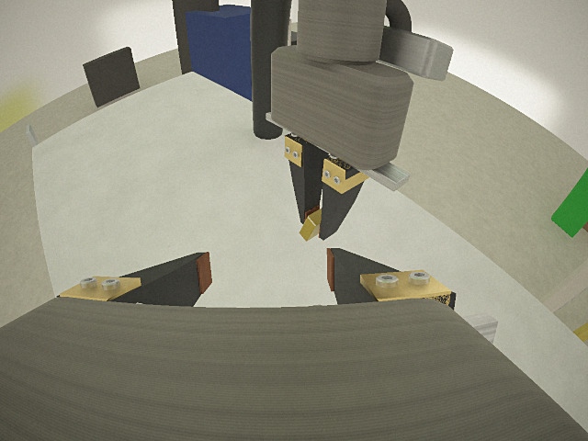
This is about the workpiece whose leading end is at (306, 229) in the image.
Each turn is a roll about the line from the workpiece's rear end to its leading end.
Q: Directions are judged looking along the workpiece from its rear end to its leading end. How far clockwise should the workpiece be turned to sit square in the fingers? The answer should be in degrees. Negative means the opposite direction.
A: 18.6
